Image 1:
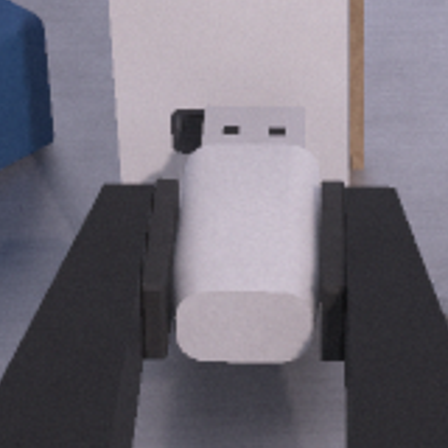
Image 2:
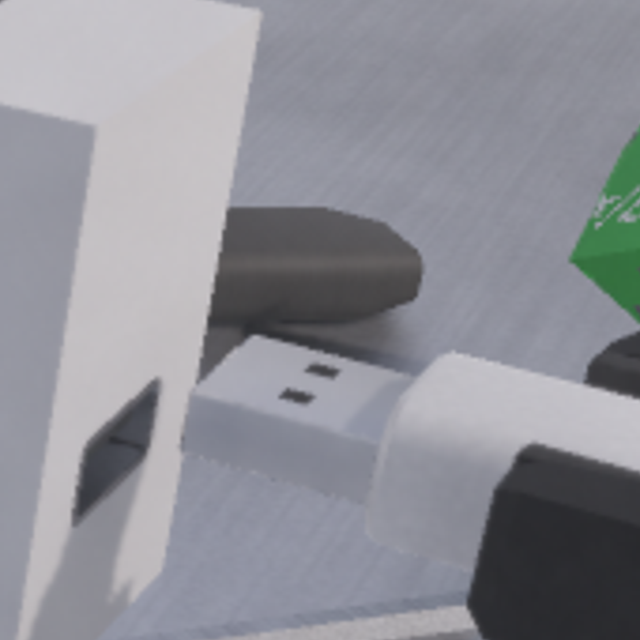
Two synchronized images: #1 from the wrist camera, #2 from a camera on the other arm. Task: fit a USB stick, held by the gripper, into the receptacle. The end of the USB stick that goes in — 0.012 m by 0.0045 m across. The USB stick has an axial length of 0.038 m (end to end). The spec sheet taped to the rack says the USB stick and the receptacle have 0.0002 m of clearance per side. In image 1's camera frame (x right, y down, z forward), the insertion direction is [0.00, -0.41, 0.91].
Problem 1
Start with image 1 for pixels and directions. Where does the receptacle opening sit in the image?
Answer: (227, 130)
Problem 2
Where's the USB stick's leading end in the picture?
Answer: (255, 121)
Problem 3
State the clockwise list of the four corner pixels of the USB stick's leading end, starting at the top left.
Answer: (205, 104), (305, 105), (305, 137), (205, 136)
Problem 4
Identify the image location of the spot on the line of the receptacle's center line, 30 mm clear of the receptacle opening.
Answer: (213, 284)
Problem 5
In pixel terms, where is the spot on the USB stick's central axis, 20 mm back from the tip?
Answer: (250, 220)
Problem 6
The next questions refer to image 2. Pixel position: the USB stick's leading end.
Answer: (215, 391)
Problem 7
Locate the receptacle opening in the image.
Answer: (116, 450)
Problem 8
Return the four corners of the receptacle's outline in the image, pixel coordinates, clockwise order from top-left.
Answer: (85, 449), (156, 384), (145, 451), (74, 519)
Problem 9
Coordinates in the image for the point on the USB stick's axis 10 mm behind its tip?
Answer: (371, 434)
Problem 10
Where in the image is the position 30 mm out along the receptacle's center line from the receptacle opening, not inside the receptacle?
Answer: (602, 594)
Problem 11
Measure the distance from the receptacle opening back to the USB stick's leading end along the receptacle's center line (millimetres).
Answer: 5
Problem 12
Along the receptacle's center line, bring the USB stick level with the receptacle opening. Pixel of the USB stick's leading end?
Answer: (147, 372)
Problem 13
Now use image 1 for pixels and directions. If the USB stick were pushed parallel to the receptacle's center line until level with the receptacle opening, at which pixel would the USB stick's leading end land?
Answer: (256, 101)
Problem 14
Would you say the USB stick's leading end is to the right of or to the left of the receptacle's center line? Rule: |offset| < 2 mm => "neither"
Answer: Right
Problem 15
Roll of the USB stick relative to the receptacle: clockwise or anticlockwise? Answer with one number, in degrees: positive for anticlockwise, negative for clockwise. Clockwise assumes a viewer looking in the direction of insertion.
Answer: -2
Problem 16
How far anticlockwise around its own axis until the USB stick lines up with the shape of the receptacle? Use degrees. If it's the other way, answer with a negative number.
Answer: 2
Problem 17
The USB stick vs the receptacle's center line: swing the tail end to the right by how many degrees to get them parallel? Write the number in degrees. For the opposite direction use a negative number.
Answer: 0
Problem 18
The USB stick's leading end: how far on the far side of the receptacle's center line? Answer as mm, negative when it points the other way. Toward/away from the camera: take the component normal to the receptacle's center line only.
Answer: -5
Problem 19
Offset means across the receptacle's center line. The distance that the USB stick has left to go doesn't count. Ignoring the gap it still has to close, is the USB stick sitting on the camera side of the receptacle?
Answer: Yes
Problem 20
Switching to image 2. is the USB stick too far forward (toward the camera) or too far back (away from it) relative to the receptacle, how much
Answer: too far back, 2 mm
